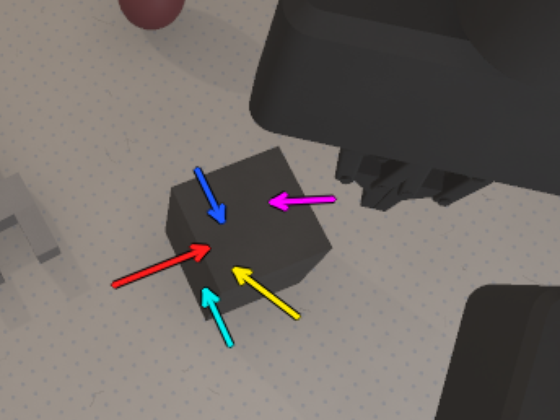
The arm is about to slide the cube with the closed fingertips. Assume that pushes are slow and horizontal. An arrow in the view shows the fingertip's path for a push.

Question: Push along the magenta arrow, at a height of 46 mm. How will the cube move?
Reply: It slides, and turns counterclockwise by about 30° (seen from above).
